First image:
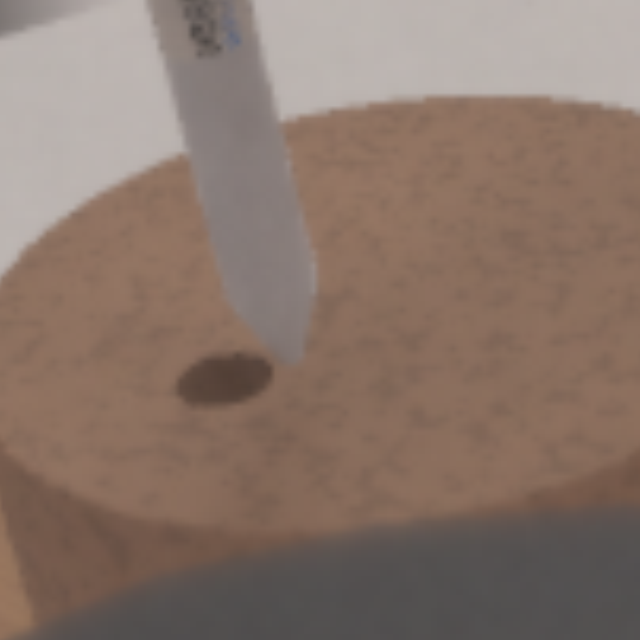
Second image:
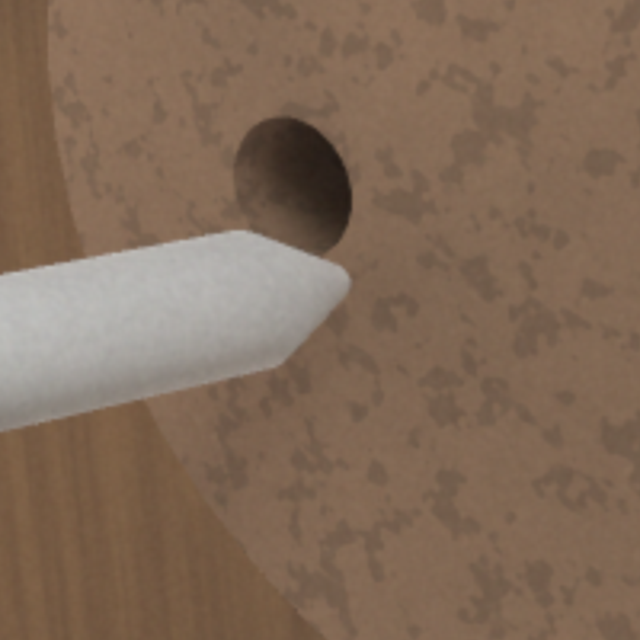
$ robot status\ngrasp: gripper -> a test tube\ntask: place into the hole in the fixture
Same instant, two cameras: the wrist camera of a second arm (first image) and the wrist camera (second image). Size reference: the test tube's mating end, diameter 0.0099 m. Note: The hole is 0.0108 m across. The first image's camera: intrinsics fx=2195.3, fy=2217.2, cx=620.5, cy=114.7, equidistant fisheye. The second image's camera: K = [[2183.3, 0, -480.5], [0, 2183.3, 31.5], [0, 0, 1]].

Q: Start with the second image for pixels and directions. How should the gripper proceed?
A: Tilt the test tube's rear end 4 degrees down in the image, pivoting on its tip. Move the test tube 7.4 mm up in the image and 3.4 mm away from the camera. Then push it straight in.
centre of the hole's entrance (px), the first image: [224, 380]
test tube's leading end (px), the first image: [291, 360]
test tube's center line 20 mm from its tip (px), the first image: [247, 191]
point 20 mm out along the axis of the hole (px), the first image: [190, 214]
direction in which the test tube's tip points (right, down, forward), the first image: [0.16, 0.90, 0.41]
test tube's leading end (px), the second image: [336, 281]
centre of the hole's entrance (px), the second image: [291, 187]
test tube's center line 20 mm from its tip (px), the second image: [131, 324]
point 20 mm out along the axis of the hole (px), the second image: [100, 240]
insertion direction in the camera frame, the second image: [0.85, -0.15, 0.51]
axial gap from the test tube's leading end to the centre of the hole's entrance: 2.6 mm
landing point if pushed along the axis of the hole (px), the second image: [360, 273]
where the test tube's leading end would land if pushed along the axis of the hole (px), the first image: [295, 381]

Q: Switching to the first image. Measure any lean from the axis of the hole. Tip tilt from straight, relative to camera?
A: 2° toward the camera.

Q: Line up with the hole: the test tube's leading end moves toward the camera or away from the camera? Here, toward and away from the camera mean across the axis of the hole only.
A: away
